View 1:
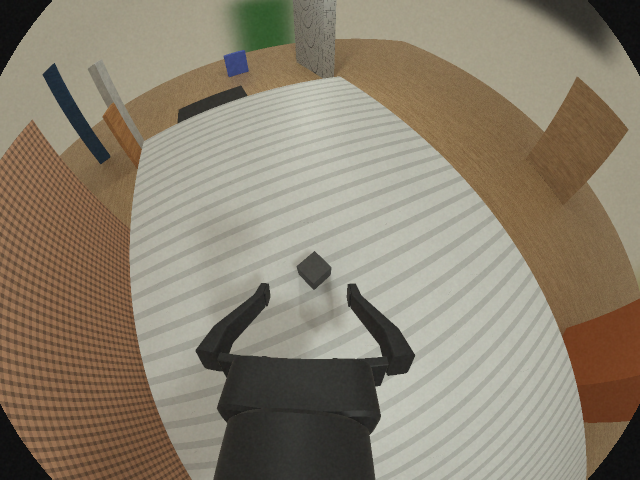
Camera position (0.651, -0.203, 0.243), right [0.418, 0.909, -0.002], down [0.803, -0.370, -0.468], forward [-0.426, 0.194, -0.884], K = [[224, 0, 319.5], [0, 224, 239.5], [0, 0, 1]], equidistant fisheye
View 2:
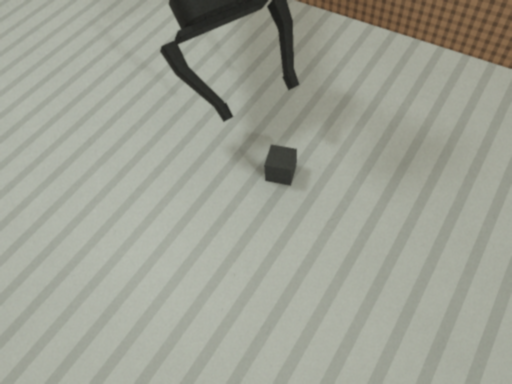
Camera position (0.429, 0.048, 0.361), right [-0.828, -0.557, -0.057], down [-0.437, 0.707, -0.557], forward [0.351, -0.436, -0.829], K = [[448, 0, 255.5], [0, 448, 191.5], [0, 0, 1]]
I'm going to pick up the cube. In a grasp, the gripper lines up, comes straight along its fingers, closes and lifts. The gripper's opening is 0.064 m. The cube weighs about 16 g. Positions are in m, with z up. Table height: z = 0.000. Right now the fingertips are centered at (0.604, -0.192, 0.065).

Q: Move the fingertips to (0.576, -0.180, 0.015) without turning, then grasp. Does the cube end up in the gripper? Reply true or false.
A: false
